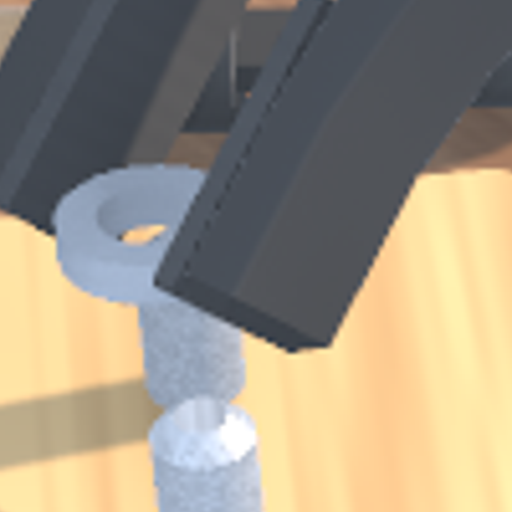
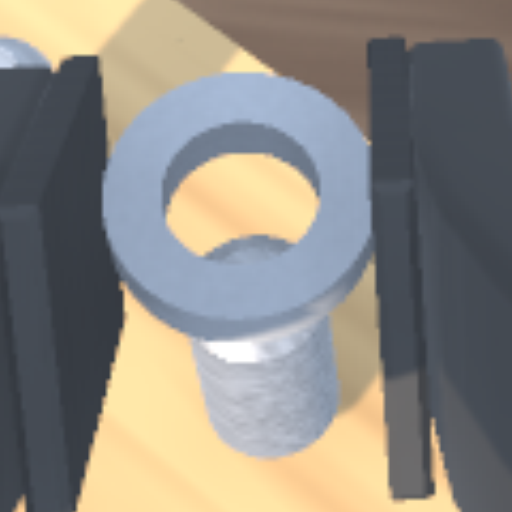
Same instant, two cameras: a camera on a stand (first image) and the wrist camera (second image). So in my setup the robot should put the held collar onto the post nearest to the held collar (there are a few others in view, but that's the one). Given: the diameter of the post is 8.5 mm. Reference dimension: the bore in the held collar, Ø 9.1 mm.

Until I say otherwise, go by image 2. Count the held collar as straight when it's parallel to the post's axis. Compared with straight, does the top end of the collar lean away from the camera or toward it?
toward
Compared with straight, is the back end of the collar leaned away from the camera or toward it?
Toward the camera
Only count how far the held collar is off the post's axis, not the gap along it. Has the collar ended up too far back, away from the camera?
Yes
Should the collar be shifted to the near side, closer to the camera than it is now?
Yes
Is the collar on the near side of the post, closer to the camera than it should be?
No
